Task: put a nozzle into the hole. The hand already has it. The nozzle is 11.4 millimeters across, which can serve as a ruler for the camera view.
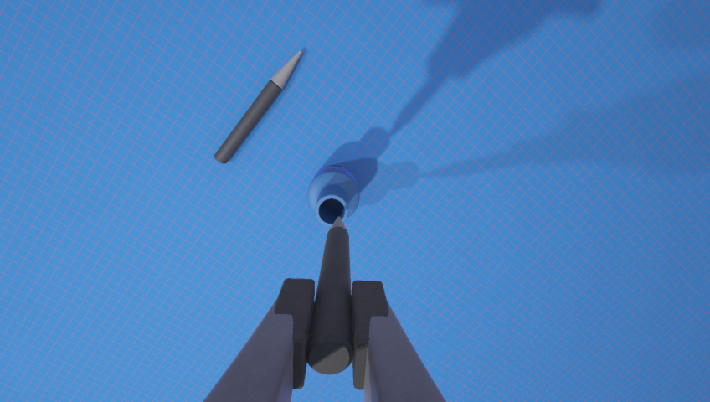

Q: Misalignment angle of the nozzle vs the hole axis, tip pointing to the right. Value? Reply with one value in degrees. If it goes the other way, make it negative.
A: 1
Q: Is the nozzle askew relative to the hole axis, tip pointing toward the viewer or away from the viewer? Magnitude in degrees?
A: away, 1°
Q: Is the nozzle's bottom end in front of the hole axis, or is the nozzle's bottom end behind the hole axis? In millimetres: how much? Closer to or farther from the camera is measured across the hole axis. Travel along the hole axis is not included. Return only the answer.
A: behind, 2 mm
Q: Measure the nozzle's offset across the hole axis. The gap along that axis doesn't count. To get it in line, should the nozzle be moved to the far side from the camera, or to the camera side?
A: To the camera side, 2 mm.
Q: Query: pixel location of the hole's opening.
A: [331, 211]
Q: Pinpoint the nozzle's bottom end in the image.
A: [339, 218]
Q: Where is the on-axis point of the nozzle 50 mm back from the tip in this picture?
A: [336, 251]
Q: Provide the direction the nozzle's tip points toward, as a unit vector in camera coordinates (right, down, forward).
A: [-0.03, -0.23, 0.97]
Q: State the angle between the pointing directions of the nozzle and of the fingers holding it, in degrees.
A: 1°
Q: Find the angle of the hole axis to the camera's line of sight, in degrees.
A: 17°
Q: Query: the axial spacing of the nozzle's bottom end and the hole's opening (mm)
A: 7 mm
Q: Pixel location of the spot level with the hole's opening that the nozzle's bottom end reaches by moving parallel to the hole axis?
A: [339, 215]
